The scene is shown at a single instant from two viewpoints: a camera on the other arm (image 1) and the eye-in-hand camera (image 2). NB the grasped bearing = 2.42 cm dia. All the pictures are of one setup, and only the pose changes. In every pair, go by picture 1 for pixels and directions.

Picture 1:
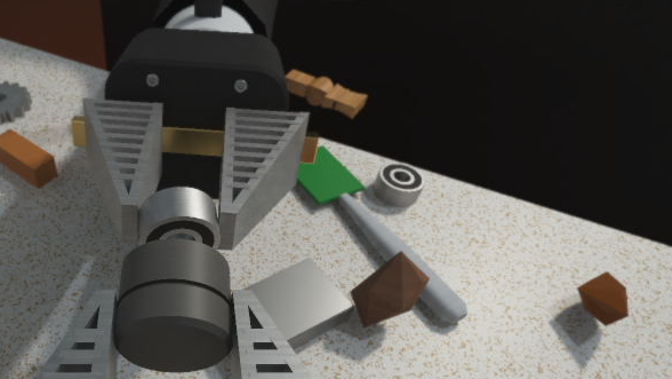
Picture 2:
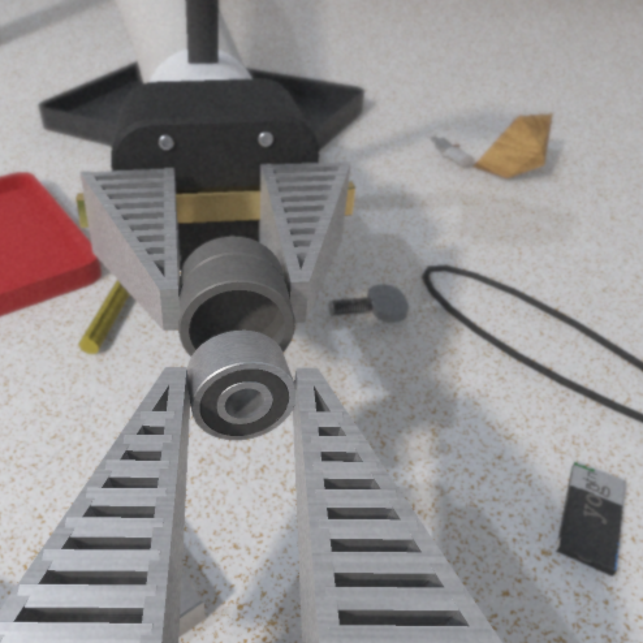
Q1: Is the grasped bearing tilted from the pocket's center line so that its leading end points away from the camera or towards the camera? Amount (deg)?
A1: 0 degrees
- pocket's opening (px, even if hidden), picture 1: [175, 270]
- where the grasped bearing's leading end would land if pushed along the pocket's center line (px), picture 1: [179, 276]

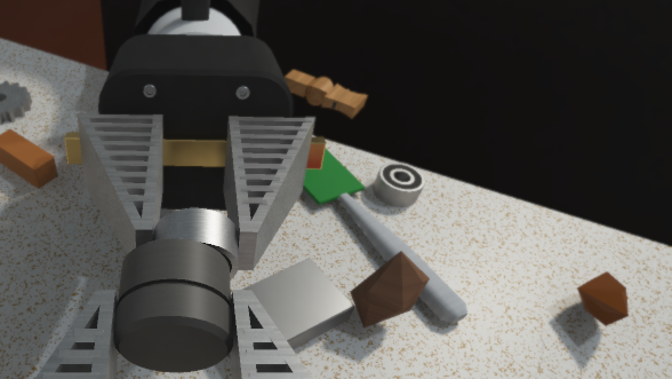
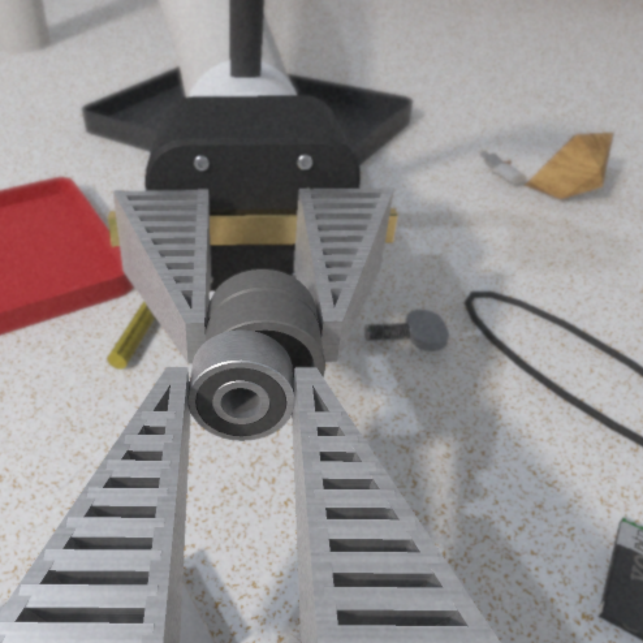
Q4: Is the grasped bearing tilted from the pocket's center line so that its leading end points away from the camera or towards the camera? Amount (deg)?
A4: 2 degrees away
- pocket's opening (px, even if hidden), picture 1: [175, 270]
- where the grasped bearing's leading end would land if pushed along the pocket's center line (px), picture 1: [194, 269]

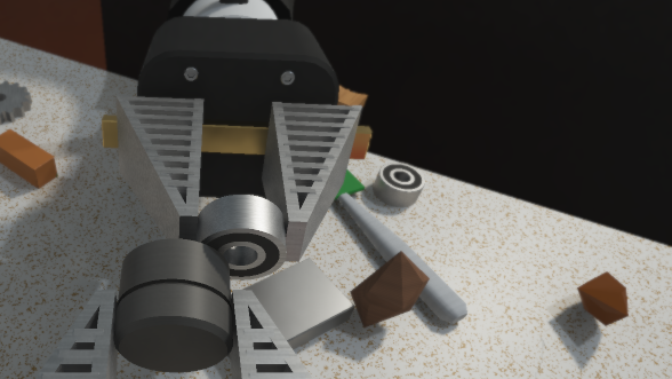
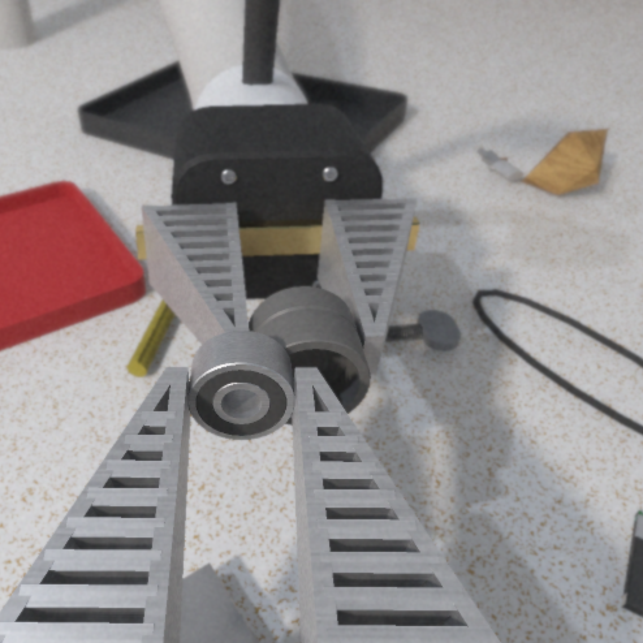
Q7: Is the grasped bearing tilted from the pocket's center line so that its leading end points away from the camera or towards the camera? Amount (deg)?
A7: 1 degree away
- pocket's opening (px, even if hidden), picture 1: [175, 270]
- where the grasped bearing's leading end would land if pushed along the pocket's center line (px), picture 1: [240, 258]
